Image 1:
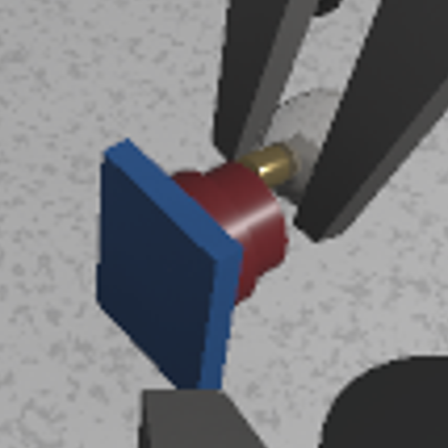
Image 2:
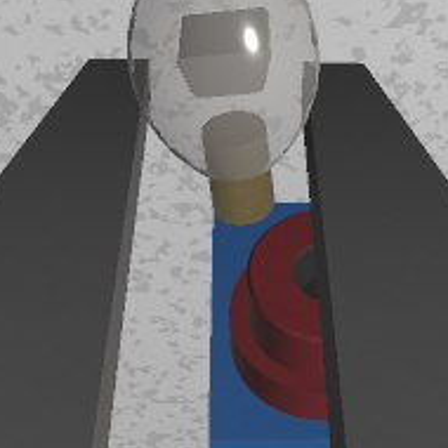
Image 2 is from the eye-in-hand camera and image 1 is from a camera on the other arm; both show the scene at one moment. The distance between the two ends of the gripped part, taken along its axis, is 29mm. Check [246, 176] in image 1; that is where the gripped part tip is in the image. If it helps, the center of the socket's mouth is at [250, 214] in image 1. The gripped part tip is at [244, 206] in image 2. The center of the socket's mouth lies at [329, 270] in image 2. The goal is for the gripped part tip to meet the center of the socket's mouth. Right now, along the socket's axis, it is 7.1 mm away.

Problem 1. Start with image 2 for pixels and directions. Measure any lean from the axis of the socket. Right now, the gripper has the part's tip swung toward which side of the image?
Right
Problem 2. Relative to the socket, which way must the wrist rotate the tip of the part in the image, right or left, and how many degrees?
Left, 7 degrees
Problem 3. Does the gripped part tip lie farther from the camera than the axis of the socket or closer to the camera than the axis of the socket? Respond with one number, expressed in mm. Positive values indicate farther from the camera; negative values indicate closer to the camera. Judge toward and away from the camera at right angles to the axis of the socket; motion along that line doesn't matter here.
+3
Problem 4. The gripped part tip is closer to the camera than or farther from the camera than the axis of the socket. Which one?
Farther
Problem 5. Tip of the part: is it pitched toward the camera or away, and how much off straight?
Toward, 13°
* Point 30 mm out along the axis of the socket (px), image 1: [397, 136]
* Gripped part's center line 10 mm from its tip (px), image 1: [286, 159]
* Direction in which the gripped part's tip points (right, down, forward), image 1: [-0.76, 0.36, -0.55]
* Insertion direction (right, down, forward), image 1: [-0.83, 0.45, -0.32]
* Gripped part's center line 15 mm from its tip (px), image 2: [227, 83]
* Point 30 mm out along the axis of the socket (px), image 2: [348, 68]
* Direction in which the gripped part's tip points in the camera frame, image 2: [0.13, 0.87, 0.47]
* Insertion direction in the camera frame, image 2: [0.03, 0.74, 0.68]
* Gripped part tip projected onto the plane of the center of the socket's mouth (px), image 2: [244, 247]
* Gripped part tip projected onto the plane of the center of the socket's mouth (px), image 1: [210, 195]
